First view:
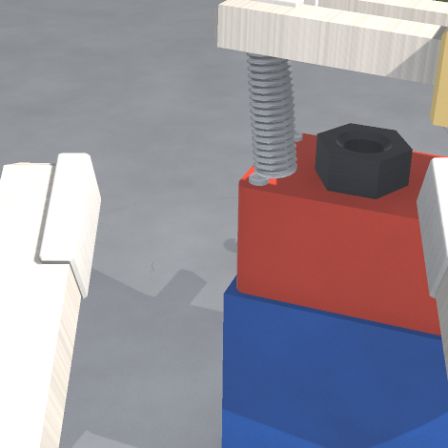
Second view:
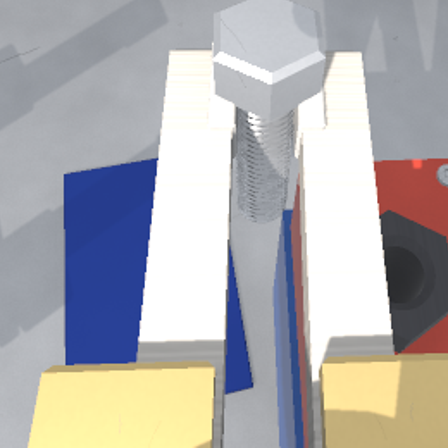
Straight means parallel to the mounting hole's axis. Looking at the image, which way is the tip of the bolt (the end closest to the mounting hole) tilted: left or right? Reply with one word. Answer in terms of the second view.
right

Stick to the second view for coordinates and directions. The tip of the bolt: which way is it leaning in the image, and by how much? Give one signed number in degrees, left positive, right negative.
-2°

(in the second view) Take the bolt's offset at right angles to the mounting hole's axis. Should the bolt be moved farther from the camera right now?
No

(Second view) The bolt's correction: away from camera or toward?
Toward the camera.

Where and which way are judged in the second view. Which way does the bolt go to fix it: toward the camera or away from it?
Toward the camera, 6 mm.

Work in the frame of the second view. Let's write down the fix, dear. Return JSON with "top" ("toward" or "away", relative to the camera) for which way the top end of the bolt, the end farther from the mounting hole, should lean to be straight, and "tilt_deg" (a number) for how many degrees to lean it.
{"top": "toward", "tilt_deg": 5}

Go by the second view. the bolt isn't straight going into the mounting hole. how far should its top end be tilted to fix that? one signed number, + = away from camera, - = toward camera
-5°

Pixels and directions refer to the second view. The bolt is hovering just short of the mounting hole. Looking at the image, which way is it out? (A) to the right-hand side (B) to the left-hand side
B

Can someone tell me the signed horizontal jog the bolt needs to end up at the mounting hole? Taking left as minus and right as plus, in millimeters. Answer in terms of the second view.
+35 mm
